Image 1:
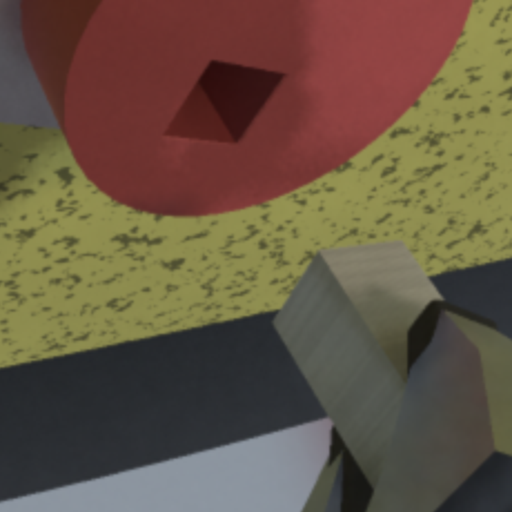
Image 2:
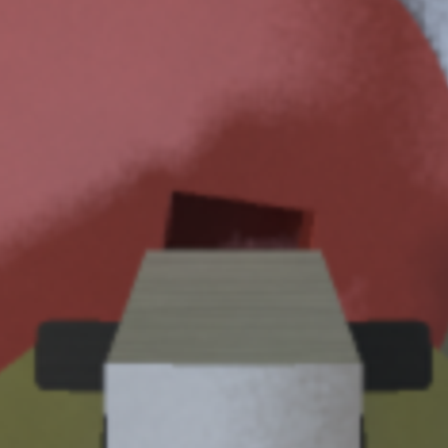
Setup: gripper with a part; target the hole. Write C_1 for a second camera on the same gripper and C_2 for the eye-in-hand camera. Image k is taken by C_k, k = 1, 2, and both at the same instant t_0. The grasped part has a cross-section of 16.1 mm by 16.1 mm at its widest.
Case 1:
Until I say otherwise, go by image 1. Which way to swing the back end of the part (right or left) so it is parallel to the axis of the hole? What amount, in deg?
0°
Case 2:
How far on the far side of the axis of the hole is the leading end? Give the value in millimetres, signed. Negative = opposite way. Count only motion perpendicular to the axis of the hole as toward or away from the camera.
+0.1
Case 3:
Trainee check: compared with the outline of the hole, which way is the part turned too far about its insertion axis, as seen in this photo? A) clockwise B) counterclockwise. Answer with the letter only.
B
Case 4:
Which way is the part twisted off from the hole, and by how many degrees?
Counterclockwise, 9°
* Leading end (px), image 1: (337, 281)
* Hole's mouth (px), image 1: (225, 105)
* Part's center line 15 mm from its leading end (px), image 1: (389, 361)
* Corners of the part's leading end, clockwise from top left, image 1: (318, 250), (401, 240), (353, 308), (272, 322)
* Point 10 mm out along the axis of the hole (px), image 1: (251, 146)
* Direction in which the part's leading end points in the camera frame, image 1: [-0.52, -0.72, 0.46]
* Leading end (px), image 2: (233, 335)
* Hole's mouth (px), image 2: (233, 272)
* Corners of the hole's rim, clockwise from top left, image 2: (173, 191), (315, 212), (292, 352), (152, 330)
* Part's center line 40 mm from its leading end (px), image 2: (233, 444)
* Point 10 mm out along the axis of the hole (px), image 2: (233, 286)
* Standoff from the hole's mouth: 38.6 mm
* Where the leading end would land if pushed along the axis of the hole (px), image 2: (233, 271)
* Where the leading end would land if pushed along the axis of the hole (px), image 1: (225, 105)
